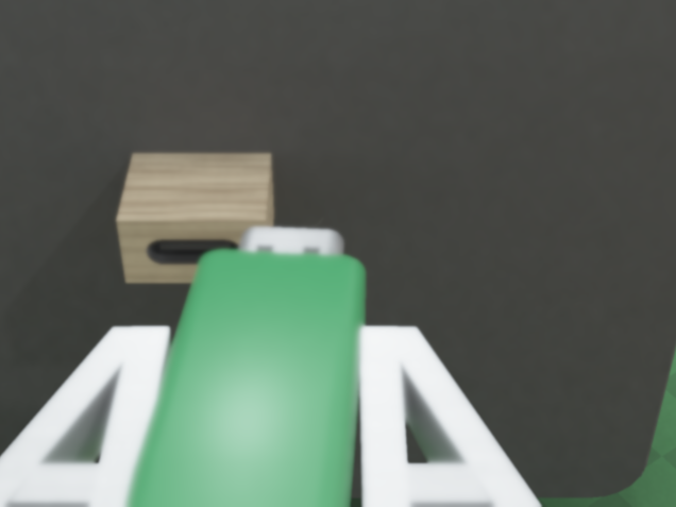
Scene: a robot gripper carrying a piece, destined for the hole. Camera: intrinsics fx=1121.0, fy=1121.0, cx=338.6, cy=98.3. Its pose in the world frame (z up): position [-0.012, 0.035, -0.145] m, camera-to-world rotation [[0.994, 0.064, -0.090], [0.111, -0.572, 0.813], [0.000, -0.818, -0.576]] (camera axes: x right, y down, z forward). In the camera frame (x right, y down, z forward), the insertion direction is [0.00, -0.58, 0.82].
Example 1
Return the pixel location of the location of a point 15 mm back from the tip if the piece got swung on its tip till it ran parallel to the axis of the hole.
[285, 385]

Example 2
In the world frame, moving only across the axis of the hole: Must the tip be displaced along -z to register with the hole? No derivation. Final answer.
Yes

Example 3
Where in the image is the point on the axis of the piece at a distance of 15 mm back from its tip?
[269, 358]

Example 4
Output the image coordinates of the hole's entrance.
[194, 252]

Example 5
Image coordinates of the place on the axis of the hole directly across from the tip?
[182, 331]

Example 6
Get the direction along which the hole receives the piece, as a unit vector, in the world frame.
[-0.11, 0.99, 0.00]

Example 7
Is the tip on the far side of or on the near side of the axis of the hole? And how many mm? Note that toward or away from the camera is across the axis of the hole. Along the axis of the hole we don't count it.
Near side, 12 mm

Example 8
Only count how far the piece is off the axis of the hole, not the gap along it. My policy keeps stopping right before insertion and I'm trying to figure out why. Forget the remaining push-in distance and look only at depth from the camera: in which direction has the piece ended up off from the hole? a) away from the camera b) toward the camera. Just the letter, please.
b

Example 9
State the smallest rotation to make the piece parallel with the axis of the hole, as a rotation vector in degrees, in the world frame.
[9, 1, 4]

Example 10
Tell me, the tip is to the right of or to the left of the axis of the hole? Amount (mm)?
Right, 8 mm

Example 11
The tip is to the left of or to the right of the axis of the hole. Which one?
Right

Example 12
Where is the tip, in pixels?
[292, 240]

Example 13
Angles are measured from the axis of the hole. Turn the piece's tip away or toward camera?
toward

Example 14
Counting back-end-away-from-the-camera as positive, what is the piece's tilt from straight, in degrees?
-9 degrees

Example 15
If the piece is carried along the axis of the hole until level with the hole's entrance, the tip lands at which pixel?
[296, 163]

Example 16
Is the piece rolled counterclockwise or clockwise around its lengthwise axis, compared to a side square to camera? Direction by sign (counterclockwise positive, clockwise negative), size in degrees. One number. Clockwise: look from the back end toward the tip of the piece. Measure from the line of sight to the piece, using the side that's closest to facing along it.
10

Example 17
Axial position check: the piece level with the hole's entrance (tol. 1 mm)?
No

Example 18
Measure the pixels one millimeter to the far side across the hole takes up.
7.8

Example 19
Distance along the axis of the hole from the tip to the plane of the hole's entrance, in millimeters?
10 mm

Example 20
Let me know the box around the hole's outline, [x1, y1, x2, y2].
[146, 239, 242, 264]
